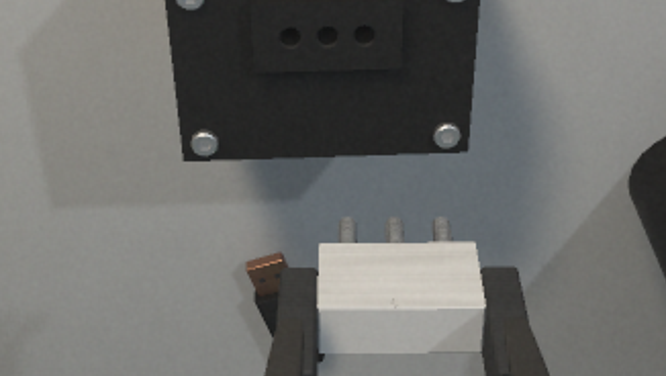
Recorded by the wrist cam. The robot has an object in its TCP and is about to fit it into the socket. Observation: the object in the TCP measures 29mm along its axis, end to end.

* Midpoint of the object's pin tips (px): (394, 224)
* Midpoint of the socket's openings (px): (327, 37)
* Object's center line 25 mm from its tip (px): (399, 313)
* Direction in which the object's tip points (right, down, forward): [0.00, -0.58, 0.81]
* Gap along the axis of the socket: 66.4 mm
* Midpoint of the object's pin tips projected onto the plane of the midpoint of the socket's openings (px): (367, 39)
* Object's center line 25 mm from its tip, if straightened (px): (408, 322)

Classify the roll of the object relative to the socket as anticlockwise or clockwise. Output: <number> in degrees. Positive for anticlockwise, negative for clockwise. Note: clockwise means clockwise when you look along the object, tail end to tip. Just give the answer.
0

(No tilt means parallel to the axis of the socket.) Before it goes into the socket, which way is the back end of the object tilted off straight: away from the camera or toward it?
The back end is tilted 4° toward the camera.

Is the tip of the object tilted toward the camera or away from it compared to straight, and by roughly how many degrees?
Away from the camera, 4°

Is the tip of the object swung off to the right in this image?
Yes.

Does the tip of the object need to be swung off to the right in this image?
No.

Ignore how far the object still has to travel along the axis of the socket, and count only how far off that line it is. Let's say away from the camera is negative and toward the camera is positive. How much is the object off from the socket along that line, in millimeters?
-1.8 mm

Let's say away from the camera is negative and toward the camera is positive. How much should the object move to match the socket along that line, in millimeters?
+1.8 mm
